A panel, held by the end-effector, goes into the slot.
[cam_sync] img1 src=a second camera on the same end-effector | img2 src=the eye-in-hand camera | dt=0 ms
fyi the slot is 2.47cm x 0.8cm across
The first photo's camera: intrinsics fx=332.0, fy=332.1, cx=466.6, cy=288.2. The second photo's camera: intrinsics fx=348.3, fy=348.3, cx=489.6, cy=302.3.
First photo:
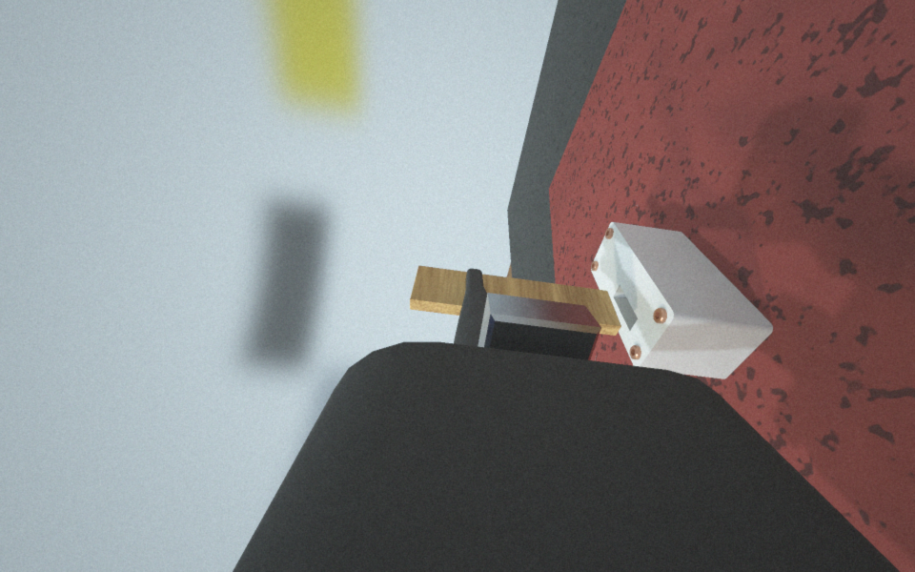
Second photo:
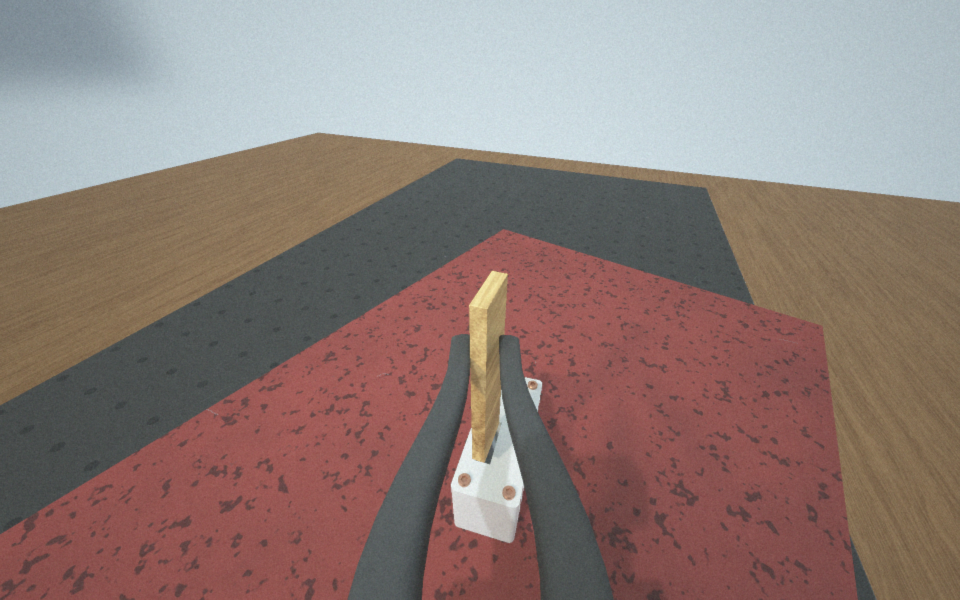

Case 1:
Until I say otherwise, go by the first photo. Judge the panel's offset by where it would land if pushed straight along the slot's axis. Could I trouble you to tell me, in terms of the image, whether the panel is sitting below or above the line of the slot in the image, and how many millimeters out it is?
Below, 3.2 mm
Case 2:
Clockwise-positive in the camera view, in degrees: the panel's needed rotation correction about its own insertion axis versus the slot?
-4°
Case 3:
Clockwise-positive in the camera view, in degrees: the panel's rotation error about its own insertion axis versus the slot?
4°
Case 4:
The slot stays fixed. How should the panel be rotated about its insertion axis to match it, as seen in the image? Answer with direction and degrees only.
counterclockwise 4 degrees
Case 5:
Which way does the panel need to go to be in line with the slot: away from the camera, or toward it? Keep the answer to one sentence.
It needs to go away from the camera.
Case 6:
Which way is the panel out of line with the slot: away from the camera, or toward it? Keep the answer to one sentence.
It is out of line toward the camera.
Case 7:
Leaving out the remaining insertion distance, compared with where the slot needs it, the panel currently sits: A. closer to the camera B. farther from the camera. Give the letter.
A
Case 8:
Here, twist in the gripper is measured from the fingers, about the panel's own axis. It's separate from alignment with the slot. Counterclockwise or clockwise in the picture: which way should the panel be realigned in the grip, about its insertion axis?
counterclockwise
